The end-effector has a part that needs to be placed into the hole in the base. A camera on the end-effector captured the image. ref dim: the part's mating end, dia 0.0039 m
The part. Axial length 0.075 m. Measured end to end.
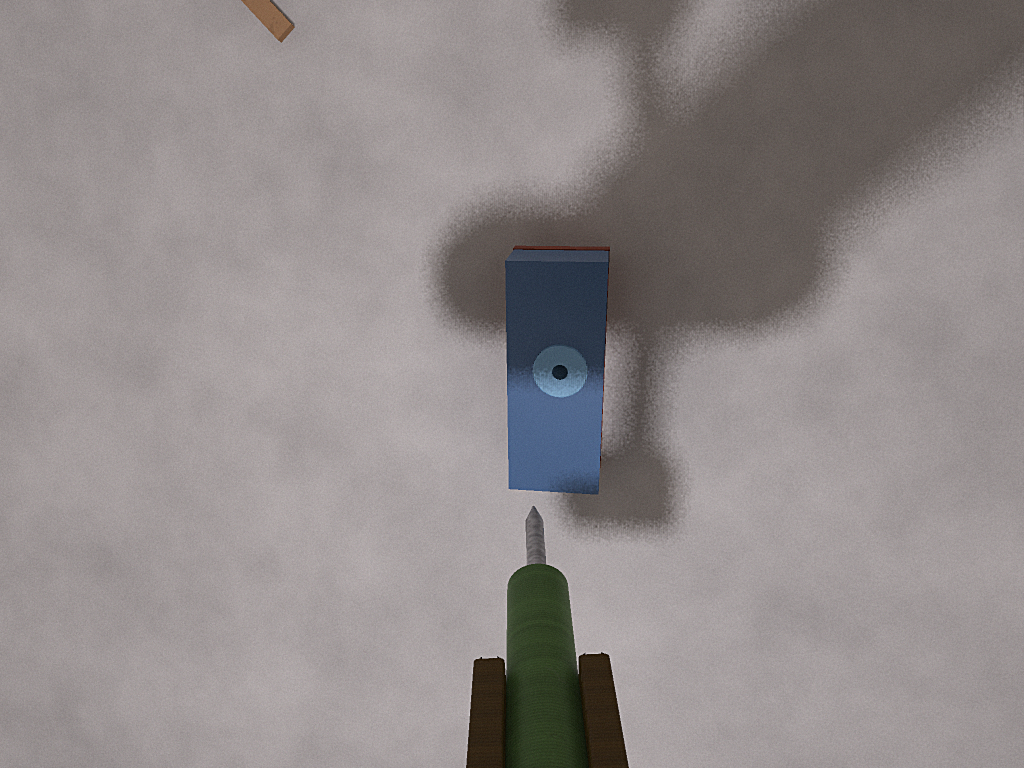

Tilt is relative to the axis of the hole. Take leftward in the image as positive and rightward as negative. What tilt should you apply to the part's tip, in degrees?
-8°

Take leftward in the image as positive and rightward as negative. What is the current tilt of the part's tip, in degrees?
8°

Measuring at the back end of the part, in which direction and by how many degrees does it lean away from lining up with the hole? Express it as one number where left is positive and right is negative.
-8°

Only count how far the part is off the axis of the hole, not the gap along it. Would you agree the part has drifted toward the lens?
No
